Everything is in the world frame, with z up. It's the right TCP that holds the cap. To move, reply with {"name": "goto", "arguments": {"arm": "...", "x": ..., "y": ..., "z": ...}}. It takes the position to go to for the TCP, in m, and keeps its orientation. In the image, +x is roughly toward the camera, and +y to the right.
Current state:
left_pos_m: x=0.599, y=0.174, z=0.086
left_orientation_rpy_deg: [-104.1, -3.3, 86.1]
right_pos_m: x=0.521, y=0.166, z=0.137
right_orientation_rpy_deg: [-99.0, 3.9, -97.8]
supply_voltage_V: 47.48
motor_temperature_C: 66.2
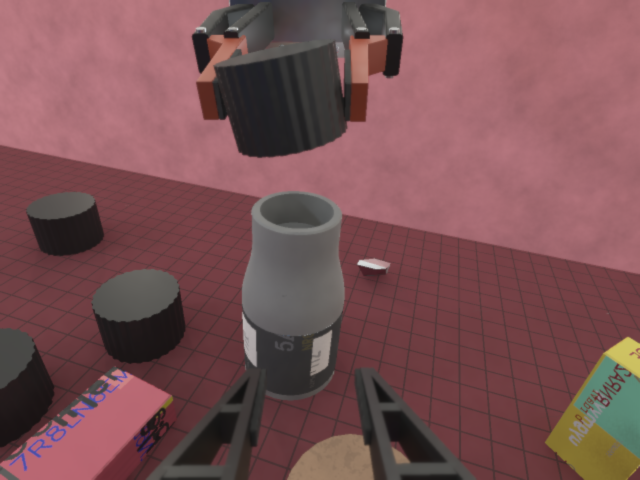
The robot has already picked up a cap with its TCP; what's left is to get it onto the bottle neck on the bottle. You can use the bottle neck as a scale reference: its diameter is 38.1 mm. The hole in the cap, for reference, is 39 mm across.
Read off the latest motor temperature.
66.2 C

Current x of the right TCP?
0.521 m

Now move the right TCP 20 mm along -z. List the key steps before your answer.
Now at x=0.521, y=0.166, z=0.137
Move by x=0.000, y=0.000, z=-0.020
x: 0.521 + 0.000 = 0.521
y: 0.166 + 0.000 = 0.166
z: 0.137 - 0.020 = 0.117
Answer: {"name": "goto", "arguments": {"arm": "right", "x": 0.521, "y": 0.166, "z": 0.117}}

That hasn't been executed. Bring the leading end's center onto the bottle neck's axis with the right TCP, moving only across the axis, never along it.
{"name": "goto", "arguments": {"arm": "right", "x": 0.524, "y": 0.169, "z": 0.137}}
